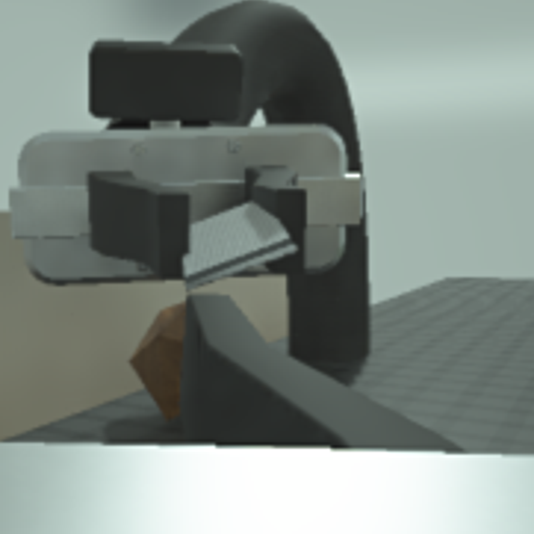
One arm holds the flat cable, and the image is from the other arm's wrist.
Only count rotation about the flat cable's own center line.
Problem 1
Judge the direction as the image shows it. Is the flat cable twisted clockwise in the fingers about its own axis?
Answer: No
